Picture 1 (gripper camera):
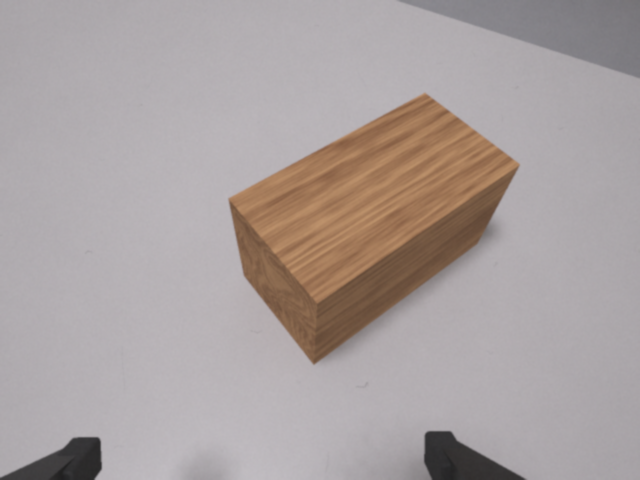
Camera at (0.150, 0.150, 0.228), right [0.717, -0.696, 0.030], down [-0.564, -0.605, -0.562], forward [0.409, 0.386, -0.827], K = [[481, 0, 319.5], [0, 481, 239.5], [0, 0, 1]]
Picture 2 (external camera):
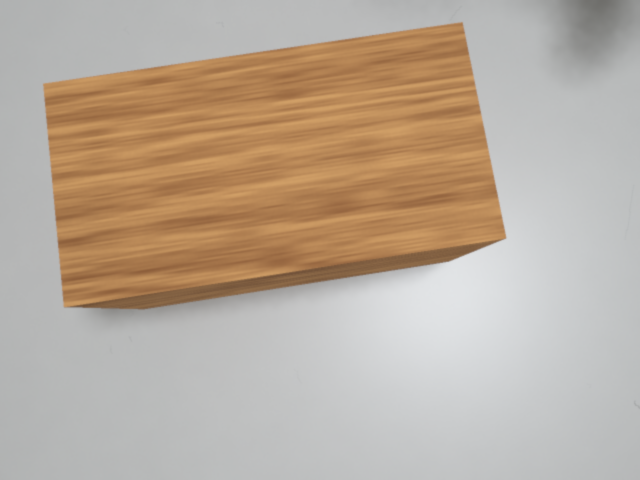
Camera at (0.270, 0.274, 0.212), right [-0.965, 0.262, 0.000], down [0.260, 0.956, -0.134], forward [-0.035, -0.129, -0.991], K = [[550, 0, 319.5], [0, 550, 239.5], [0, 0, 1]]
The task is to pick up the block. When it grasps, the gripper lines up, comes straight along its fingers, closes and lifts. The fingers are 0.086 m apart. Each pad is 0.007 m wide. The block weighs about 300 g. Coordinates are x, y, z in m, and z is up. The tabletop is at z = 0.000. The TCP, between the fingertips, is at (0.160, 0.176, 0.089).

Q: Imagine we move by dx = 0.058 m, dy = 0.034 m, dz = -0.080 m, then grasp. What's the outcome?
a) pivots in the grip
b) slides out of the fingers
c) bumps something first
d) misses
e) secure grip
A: b
